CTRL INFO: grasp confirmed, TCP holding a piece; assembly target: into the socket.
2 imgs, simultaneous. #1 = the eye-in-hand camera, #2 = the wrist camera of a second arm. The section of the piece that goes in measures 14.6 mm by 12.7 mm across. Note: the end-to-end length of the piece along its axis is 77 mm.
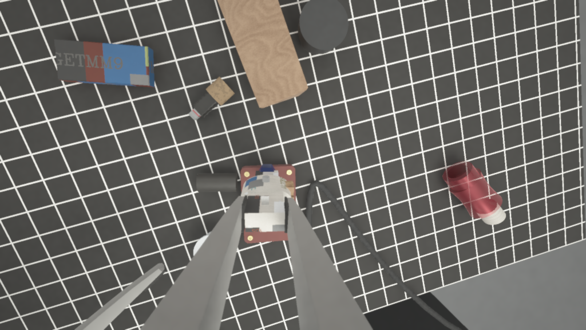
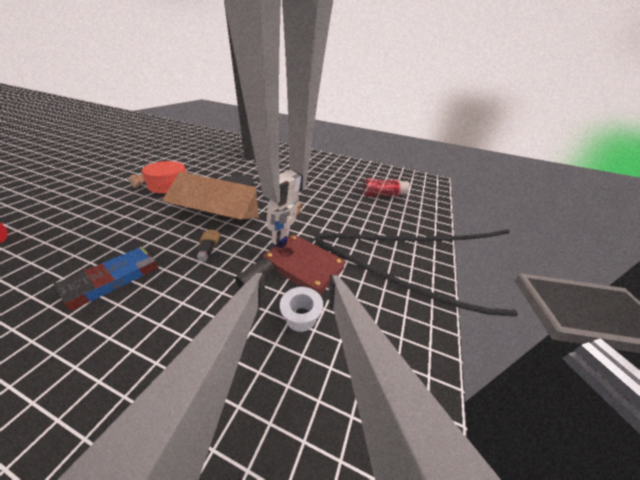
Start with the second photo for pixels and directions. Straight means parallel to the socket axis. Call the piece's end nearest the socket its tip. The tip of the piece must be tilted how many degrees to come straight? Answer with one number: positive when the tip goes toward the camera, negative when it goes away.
+9.2°

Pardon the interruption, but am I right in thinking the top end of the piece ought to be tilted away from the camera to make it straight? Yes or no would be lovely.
Yes

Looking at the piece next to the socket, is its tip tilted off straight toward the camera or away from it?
Its tip is tilted off away from the camera.

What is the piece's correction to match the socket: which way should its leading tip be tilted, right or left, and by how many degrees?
Right, 5.7 degrees

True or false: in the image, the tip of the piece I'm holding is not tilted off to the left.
False

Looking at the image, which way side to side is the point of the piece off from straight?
Left

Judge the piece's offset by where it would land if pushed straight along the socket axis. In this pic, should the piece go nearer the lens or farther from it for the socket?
Nearer

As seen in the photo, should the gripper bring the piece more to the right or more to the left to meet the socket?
It should bring it more to the right.

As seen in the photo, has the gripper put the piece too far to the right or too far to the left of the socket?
It has put it too far to the left.
